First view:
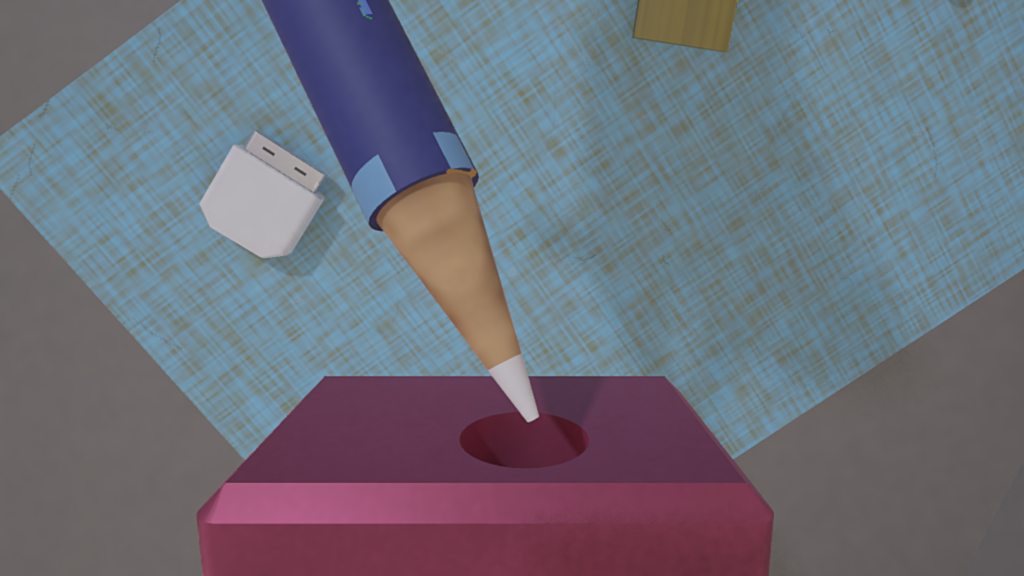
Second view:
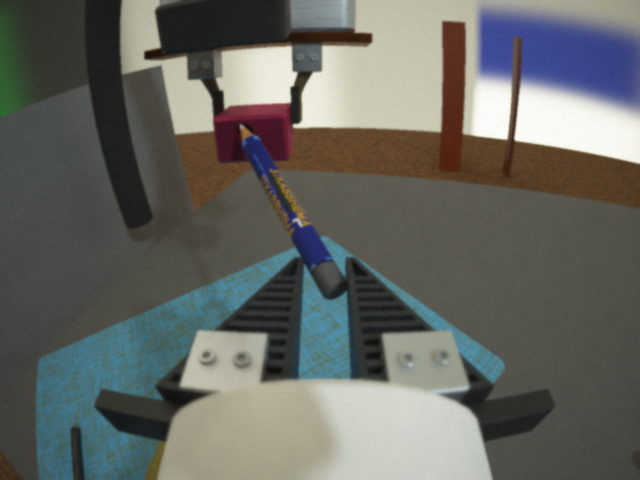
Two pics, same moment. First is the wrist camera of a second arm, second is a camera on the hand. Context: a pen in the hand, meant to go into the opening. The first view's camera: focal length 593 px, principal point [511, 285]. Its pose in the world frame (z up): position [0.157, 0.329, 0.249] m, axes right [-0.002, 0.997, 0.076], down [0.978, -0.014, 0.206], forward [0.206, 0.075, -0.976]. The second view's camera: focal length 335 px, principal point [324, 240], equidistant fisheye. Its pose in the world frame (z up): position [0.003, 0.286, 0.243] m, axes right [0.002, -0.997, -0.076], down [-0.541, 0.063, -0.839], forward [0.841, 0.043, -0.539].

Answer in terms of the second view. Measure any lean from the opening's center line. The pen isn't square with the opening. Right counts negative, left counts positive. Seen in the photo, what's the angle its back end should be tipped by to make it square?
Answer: 27°
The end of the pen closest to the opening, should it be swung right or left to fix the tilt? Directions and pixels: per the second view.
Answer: It should be swung right.
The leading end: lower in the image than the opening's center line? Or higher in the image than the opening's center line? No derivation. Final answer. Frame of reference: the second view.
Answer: higher
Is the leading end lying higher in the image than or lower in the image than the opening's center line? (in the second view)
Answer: higher
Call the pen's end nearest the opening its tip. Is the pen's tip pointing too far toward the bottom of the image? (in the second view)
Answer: No
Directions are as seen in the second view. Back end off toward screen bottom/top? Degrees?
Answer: Toward screen bottom, 18°
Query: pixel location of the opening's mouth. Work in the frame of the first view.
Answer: [524, 437]
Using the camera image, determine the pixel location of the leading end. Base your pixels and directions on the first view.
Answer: [533, 419]
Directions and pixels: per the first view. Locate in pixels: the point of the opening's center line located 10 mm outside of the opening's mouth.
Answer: [524, 324]
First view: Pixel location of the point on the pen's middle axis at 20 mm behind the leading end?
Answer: [419, 190]
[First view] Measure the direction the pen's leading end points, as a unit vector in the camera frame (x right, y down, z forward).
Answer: [0.45, 0.88, -0.15]
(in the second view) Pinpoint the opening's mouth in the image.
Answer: [244, 133]
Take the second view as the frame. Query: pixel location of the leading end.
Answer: [240, 125]
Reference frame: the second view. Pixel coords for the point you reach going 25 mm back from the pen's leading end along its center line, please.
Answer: [254, 150]
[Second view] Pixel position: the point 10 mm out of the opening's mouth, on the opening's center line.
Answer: [240, 138]
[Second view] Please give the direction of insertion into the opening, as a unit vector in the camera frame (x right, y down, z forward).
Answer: [0.00, -0.56, 0.83]
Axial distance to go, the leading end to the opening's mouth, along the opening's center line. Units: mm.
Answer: 4 mm
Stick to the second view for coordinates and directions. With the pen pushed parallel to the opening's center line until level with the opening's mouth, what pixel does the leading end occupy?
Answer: [242, 123]
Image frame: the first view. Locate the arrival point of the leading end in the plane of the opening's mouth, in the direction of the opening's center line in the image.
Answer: [532, 469]
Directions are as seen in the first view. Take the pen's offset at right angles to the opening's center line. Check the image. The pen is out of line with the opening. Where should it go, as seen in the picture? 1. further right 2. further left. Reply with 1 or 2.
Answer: 2
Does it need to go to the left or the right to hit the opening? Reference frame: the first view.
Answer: left
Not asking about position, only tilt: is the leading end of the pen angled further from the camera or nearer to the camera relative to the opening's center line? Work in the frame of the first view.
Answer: nearer
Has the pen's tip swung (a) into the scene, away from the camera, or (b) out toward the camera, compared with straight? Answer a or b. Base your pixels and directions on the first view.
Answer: b
